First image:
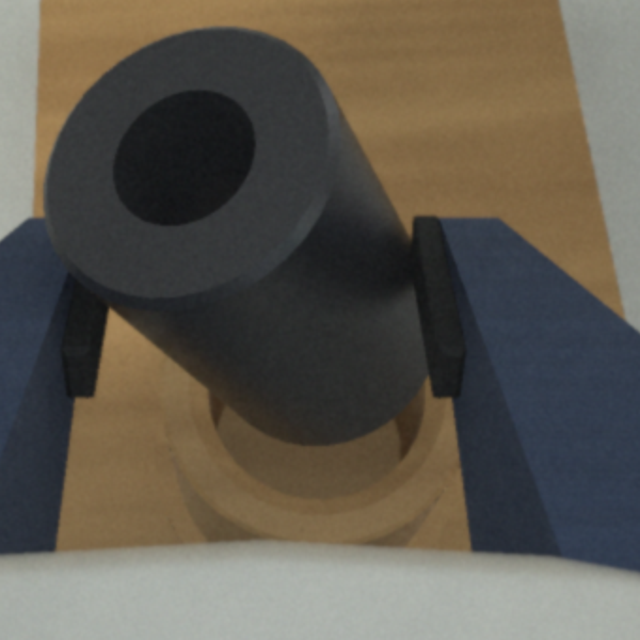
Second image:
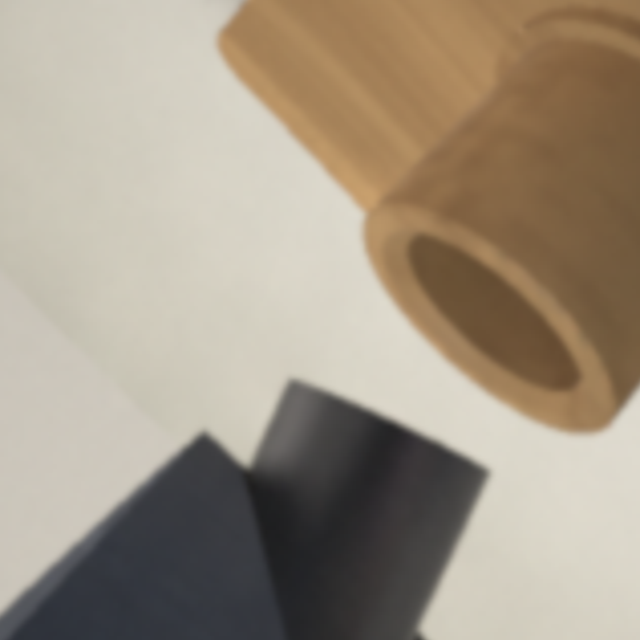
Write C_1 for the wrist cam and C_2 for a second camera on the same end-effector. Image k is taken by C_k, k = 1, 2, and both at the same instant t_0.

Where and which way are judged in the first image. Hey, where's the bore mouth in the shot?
(317,383)
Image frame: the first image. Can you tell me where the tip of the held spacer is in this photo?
(323,328)
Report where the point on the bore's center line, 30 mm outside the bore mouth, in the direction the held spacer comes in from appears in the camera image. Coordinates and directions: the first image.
(339,243)
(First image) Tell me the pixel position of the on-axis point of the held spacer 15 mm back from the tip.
(260,251)
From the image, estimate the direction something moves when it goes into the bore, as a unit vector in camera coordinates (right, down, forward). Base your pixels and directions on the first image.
[-0.01, 0.46, 0.89]
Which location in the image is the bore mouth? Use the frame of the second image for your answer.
(481,327)
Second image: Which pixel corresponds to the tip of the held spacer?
(390,425)
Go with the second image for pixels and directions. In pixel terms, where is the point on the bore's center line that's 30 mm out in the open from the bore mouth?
(243,597)
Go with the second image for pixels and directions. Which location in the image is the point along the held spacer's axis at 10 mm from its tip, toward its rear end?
(339,535)
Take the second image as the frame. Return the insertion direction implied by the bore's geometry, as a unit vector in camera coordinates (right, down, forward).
[0.66, -0.74, 0.11]
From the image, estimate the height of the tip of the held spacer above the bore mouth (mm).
11.5 mm
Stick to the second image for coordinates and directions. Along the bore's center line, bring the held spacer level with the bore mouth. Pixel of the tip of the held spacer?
(476,327)
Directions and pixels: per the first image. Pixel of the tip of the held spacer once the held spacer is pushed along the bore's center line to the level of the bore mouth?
(316,373)
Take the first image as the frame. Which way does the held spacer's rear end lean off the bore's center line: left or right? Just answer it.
Left
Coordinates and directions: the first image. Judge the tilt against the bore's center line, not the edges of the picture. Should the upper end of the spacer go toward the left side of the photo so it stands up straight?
No
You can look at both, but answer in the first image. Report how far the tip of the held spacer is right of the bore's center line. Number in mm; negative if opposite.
-0.2
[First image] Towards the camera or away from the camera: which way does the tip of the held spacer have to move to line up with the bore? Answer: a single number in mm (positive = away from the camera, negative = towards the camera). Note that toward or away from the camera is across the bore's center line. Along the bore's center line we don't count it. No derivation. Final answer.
-0.9
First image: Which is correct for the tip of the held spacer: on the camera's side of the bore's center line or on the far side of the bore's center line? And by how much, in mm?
Far side, 0.9 mm
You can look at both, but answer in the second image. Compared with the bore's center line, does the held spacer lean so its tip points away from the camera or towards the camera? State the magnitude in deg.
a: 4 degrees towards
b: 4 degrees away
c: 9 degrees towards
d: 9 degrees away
c
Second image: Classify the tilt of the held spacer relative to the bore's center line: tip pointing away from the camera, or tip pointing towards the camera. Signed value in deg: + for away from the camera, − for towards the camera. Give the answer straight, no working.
-9
